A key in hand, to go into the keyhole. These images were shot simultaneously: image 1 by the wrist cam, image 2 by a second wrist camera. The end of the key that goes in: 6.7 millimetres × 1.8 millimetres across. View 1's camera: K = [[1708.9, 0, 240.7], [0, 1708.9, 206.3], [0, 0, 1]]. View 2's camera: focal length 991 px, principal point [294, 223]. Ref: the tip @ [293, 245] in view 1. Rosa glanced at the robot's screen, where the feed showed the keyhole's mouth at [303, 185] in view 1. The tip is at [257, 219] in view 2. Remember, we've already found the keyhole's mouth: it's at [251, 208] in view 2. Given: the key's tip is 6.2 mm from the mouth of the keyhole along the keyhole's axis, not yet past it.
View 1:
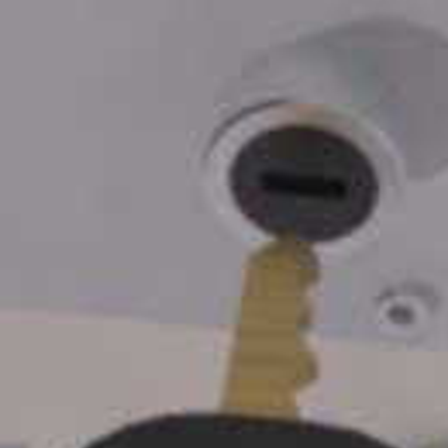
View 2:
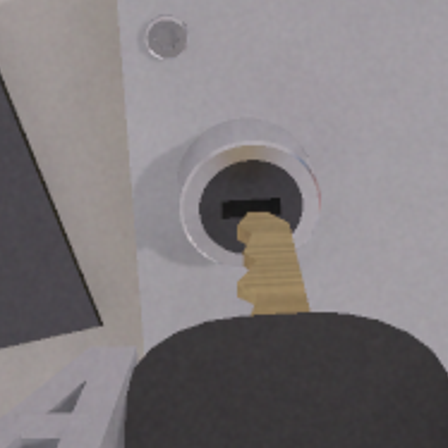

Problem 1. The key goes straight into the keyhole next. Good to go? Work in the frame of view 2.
Not yet. Tilt the key's tail end 3° to the near side, pivoting on its tip. Move the key 1.4 mm to the far side. Then guide it straight in.

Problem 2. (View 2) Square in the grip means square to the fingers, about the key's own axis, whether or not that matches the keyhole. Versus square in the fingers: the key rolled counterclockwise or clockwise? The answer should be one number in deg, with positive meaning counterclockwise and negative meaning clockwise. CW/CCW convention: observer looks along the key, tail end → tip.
-1

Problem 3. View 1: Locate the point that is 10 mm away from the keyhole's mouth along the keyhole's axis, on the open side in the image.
[288, 262]

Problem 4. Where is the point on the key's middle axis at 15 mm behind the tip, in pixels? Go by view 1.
[274, 366]

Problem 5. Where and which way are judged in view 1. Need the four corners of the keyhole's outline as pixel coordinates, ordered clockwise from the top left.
[260, 170], [346, 178], [345, 200], [260, 193]

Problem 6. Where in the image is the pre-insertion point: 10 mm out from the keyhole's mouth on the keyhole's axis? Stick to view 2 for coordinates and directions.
[260, 244]

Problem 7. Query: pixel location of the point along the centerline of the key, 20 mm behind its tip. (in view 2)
[274, 314]

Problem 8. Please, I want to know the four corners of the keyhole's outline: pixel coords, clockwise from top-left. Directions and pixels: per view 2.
[221, 201], [280, 197], [280, 215], [222, 218]

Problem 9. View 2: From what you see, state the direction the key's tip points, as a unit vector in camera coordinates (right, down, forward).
[-0.12, -0.47, 0.87]

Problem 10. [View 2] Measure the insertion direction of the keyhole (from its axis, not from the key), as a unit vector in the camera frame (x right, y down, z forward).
[-0.14, -0.42, 0.89]

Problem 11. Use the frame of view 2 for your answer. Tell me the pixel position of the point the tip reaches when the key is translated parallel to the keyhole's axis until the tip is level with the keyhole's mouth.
[251, 197]

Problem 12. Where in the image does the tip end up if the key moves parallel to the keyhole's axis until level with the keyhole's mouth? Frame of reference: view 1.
[301, 198]

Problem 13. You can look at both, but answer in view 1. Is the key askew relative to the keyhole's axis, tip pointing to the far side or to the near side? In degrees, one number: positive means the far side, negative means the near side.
3

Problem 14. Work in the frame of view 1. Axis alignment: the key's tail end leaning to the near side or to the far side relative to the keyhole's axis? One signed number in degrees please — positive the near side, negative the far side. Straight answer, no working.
3
